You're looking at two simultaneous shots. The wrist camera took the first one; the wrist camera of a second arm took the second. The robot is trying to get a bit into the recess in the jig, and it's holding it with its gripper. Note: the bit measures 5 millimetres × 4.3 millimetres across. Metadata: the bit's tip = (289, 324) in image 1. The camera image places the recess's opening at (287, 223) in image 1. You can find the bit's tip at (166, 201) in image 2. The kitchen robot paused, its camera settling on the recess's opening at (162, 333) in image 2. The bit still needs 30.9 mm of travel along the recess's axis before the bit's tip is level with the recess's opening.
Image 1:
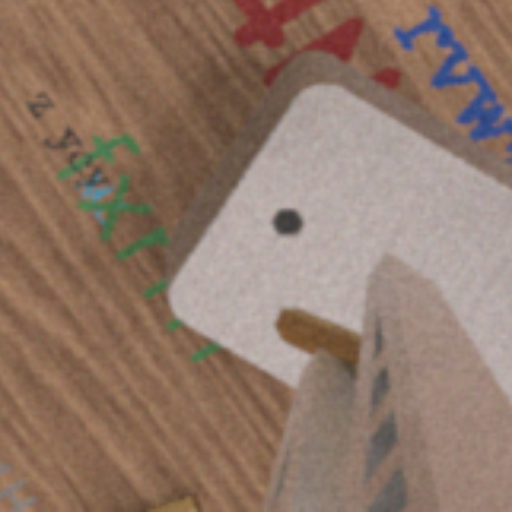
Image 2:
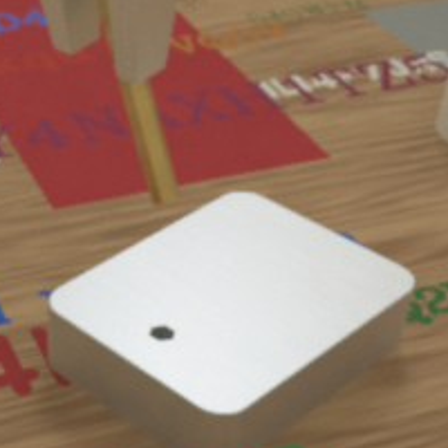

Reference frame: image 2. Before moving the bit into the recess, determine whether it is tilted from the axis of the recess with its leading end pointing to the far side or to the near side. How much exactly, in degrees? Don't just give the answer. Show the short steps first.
If it were straight, the bit would be seen about 58° from end-on
It's seen about 78° from end-on
Its back end leans 78 - 58 = 20° to the far side, so its leading end points to the near side
Answer: Near side, 20°

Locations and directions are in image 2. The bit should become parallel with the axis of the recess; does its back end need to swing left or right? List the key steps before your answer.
Leading end at (166, 201)
10 mm back along its center line: (151, 145)
If it were straight, that would be at (171, 150)
The difference has a component of 20.6 px left
At about 5.95 px/mm, that's 20.6 / 5.95 = 3.5 mm
Its back end leans asin(3.5 / 10) = 20° that way, so its leading end points right
Answer: Right

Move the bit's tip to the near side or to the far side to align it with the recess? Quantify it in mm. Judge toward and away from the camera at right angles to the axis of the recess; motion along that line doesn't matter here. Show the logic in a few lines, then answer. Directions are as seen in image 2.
Image 2: leading end at (166, 201), recess at (162, 333)
Image 1: leading end at (289, 324), recess at (287, 223)
Let g be the gap along the axis, d the offset away from image 2's camera, and s the offset to the right in image 2
s ≈ -1.4 mm
In image 2 it looks 22.7 mm out along the axis: 0.78 g + 0.62 d = 22.7
In image 1 it looks -2.2 mm across the axis (right is positive): 1.0 d - 0.04 s = -2.2
Solving: g = 30.9 mm, d = -2.3 mm
Answer: Far side, 2.3 mm
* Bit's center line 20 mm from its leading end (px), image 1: (344, 349)
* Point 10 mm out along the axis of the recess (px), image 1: (293, 255)
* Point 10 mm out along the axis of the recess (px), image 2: (166, 291)
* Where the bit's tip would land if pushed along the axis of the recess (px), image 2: (154, 339)
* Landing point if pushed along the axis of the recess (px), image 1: (272, 217)
